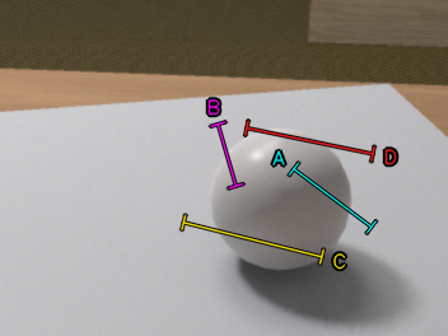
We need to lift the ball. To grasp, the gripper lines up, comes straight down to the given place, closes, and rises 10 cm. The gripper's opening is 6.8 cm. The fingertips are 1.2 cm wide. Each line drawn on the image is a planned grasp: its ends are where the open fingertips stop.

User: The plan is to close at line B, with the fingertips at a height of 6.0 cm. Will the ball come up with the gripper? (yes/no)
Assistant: no
